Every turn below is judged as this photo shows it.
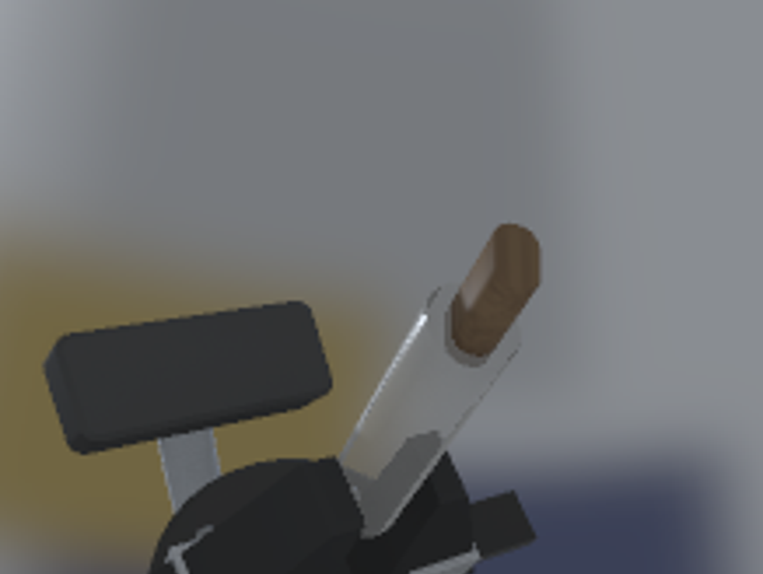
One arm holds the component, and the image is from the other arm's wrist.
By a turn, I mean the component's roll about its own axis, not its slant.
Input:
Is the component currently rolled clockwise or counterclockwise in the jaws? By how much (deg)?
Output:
Clockwise, 25.5°
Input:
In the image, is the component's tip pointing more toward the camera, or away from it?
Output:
Toward
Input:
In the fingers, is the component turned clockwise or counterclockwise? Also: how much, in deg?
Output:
Clockwise, 25.5°
